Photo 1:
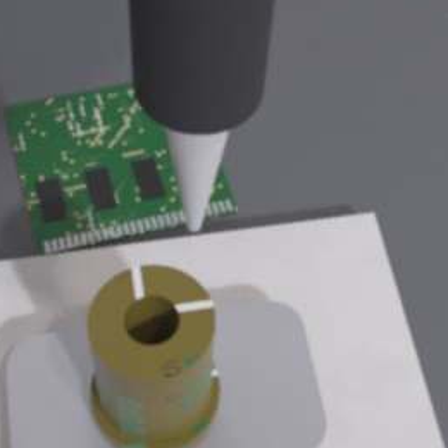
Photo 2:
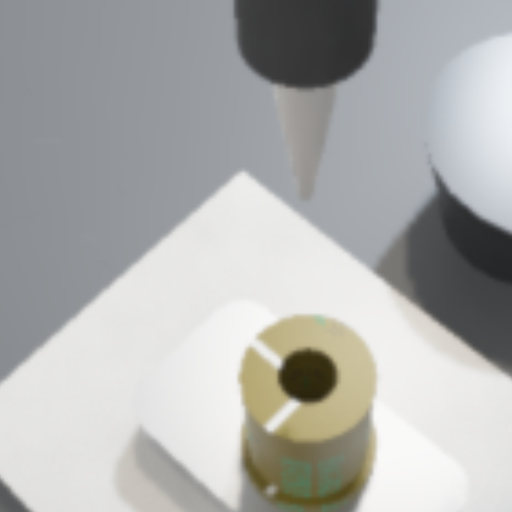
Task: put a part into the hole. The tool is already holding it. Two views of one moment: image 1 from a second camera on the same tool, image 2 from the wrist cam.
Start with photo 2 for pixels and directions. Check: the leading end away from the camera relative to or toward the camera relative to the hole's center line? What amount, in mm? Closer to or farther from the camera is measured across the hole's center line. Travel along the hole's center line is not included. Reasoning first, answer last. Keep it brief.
Photo 2: leading end at (305, 195), hole at (308, 375)
Photo 1: leading end at (193, 225), hole at (151, 320)
Let g be the gap along the axis, d the offset away from photo 2's camera, and s the offset to the right in photo 2
s ≈ -0.3 mm
In photo 2 it looks 26.1 mm out along the axis: 0.39 g + 0.92 d = 26.1
In photo 1 it looks 14.0 mm out along the axis: 0.45 g - 0.61 d - 0.66 s = 14.0
Solving: g = 43.9 mm, d = 9.8 mm
=> away, 9.8 mm
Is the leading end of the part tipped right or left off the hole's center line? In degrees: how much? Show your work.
Leading end at (305, 195)
30 mm back along its center line: (305, 60)
If it were straight, that would be at (305, 61)
The difference has a component of 0.2 px left
At about 8.15 px/mm, that's 0.2 / 8.15 = 0.0 mm
Its upper end leans asin(0.0 / 30) = 0° that way
=> 0°
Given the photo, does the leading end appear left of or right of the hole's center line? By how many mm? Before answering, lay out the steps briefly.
Leading end at (305, 195), hole at (308, 375)
Gap along the axis ≈ 44.2 mm
Pushed straight in, it lands at (306, 327)
Its miss has a component of 1.5 px left
Scale that way ≈ 5.57 px/mm
Offset = 1.5 / 5.57 = 0.3 mm
=> left, 0.3 mm
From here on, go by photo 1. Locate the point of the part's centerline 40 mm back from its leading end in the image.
(200, 53)
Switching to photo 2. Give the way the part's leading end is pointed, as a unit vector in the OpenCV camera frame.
[-0.07, 0.59, 0.80]
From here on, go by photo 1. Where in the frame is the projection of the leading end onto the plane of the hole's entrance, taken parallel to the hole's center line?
(191, 346)
